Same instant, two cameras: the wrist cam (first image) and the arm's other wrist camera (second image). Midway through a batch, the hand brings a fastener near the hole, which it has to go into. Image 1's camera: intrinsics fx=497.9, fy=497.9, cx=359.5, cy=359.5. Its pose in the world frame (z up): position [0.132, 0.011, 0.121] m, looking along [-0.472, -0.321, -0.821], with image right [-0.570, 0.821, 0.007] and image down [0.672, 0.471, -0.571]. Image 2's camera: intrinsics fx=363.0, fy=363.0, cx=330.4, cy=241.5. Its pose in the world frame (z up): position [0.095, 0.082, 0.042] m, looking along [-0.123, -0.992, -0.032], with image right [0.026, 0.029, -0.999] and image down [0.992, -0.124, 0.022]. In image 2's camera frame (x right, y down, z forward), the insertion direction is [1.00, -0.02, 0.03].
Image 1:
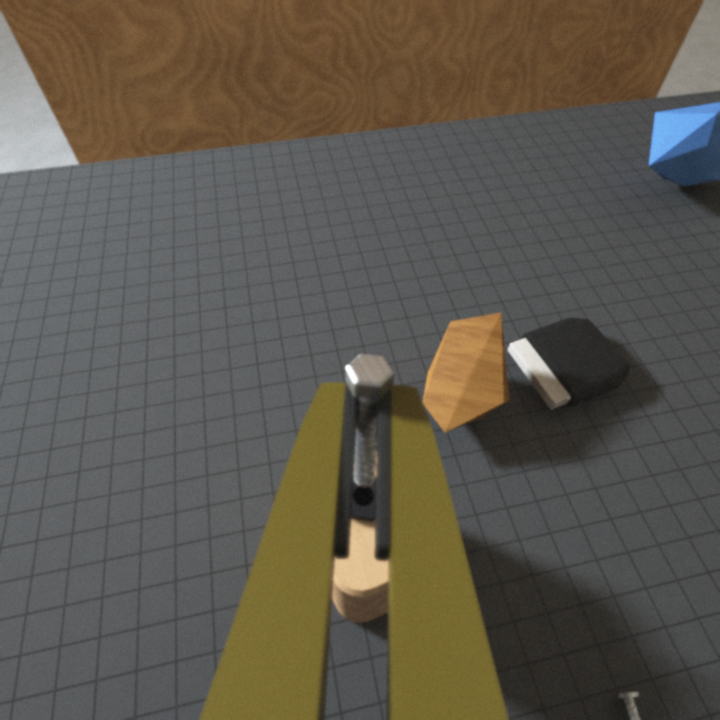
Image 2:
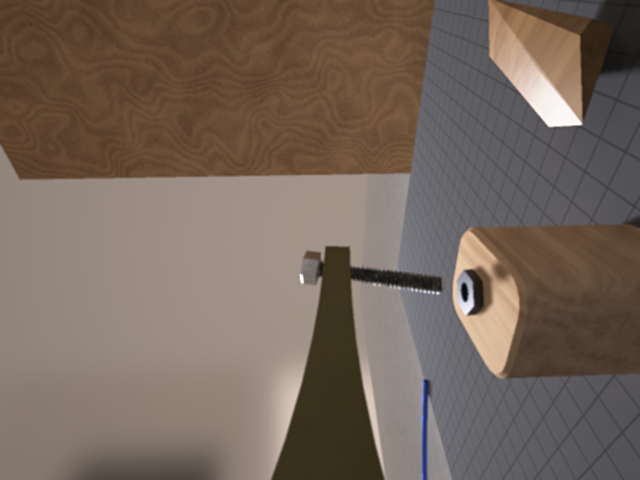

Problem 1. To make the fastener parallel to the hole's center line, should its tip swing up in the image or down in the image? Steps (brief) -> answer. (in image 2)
Tip at (441, 285)
30 mm back along its center line: (328, 270)
If it were straight, that would be at (327, 288)
The difference has a component of 18.3 px up in the image
At about 3.81 px/mm, that's 18.3 / 3.81 = 4.8 mm
Its rear end leans asin(4.8 / 30) = 9° that way, so its tip points down in the image
So: up

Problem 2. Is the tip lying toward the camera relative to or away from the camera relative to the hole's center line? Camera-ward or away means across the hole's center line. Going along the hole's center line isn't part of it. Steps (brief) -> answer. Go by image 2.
Image 2: tip at (441, 285), hole at (464, 292)
Image 1: tip at (364, 477), hole at (363, 495)
Let g be the gap along the axis, d the offset away from image 2's camera, and s the offset downward in image 2
s ≈ -2.0 mm
In image 2 it looks 5.4 mm out along the axis: 0.93 g + 0.37 d = 5.4
In image 1 it looks 0.0 mm across the axis (right is positive): -0.85 d - 0.53 s = 0.0
Solving: g = 5.3 mm, d = 1.2 mm
So: away

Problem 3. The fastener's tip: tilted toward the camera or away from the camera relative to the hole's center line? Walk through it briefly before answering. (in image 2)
If it were straight, the fastener would be seen about 71° from end-on
It's seen about 77° from end-on
Its rear end leans 77 - 71 = 6° away from the camera, so its tip points toward the camera
So: toward

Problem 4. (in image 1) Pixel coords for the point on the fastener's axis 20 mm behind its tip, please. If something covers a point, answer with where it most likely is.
(367, 425)

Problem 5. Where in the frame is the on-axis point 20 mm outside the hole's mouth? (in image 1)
(364, 462)

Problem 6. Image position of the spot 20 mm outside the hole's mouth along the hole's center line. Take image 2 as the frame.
(387, 294)

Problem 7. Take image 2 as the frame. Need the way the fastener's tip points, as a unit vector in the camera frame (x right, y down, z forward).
[0.99, 0.12, -0.08]

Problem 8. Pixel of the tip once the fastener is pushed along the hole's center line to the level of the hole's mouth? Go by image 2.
(462, 284)

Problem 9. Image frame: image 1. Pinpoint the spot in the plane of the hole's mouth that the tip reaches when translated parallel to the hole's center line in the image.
(363, 486)
